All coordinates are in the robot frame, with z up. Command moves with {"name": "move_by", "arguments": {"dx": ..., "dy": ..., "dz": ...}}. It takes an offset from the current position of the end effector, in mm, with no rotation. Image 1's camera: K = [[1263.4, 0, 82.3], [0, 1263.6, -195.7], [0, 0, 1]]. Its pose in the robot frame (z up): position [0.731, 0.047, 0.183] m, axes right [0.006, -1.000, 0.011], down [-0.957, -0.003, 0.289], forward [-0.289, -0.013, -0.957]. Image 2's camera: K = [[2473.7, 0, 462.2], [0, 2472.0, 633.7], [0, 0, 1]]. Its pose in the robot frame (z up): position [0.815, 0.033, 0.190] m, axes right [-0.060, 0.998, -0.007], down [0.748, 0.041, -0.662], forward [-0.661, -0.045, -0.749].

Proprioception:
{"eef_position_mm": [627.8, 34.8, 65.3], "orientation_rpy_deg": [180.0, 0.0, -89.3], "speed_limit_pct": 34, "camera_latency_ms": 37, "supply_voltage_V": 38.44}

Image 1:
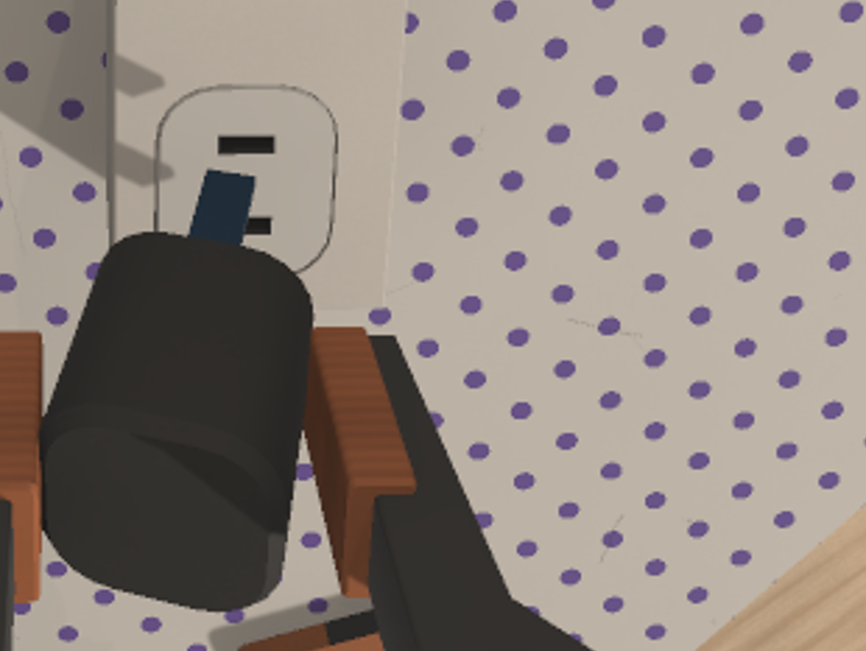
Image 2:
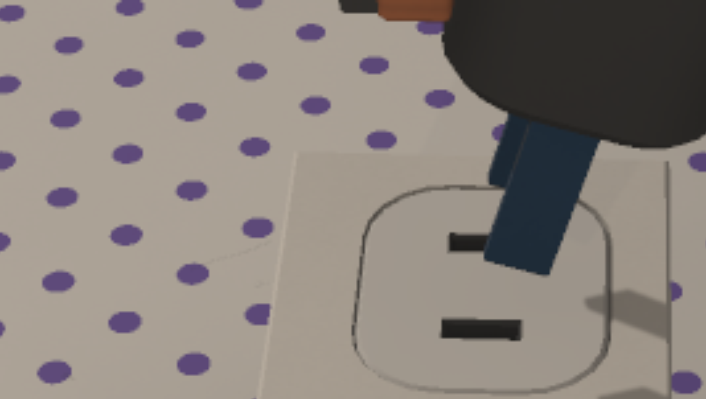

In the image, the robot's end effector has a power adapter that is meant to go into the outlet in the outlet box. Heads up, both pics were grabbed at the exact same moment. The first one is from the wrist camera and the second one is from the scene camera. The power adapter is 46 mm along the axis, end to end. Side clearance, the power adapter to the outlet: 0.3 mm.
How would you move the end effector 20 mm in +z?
{"name": "move_by", "arguments": {"dx": 0.0, "dy": 0.0, "dz": 20.0}}
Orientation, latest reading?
[180.0, 0.0, -89.3]
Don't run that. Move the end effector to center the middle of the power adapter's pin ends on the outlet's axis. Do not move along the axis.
{"name": "move_by", "arguments": {"dx": -0.9, "dy": -3.1, "dz": 0.0}}
